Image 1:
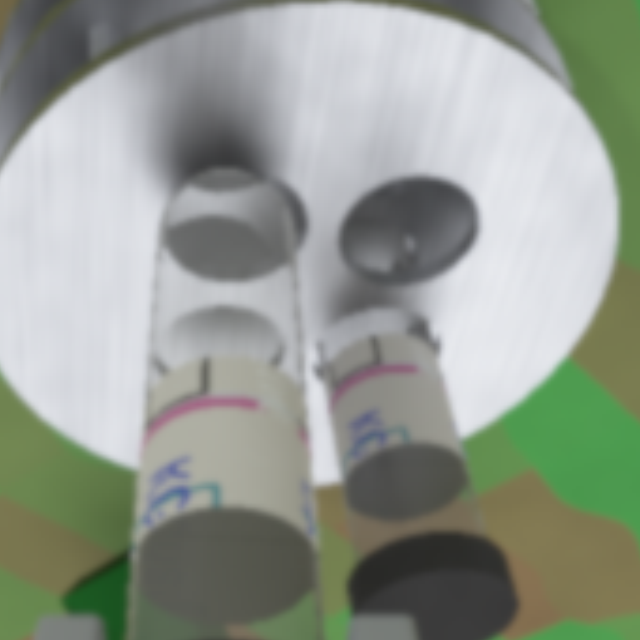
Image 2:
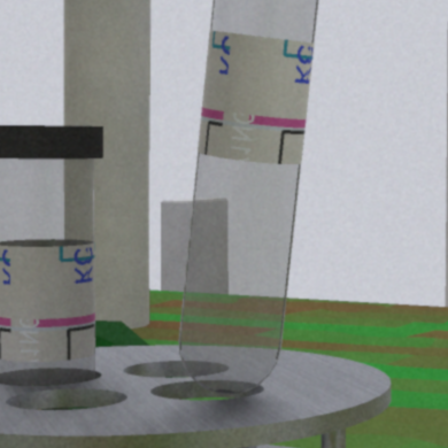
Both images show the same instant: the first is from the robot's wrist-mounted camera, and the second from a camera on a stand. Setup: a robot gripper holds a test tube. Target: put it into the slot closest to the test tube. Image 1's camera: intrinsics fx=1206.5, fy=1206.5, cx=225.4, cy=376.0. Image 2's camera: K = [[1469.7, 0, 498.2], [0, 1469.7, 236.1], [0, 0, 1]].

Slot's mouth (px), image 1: [235, 229]
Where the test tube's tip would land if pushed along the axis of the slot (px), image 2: [225, 393]
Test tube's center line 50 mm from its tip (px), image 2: [250, 151]
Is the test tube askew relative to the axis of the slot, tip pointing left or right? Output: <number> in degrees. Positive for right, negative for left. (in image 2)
-5.8
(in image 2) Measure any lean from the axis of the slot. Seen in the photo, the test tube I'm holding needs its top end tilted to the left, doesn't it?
Yes
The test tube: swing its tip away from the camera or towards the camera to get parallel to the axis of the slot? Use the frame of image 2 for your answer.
Towards
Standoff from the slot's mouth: 0 mm
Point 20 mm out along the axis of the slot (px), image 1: [246, 315]
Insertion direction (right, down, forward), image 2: [-0.01, 1.00, 0.07]
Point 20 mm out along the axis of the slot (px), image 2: [207, 294]
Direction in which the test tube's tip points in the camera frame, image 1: [0.00, -0.67, 0.74]
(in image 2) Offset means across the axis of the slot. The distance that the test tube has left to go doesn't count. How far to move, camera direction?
5 mm away from the camera.
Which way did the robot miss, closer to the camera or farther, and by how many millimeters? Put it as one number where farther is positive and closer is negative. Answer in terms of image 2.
-5 mm
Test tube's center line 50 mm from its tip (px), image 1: [225, 424]
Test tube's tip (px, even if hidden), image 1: [225, 201]
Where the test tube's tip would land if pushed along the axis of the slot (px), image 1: [225, 200]
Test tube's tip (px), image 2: [225, 391]
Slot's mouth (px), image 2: [207, 389]
